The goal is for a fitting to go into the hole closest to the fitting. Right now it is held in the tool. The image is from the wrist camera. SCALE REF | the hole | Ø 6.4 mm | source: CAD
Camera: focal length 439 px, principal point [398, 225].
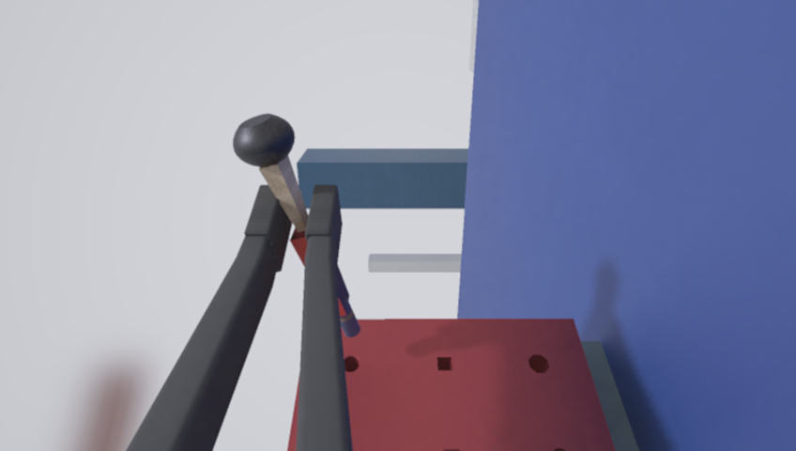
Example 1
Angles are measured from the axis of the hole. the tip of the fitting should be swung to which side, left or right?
left
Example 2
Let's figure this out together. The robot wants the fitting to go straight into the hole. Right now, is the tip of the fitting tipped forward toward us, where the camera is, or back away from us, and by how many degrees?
Forward toward us, 15.9 degrees.
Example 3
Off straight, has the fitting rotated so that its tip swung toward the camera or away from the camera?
Toward the camera
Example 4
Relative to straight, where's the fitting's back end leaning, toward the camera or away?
It's leaning away from the camera.
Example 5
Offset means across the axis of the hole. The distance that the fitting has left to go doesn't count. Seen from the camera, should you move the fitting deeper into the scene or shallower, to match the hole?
Shallower
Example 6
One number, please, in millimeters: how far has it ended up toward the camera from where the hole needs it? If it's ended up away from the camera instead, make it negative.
-3 mm
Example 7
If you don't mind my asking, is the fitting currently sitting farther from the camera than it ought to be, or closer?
farther
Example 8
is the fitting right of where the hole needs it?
yes
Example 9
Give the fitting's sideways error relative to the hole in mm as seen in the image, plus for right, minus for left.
+3 mm
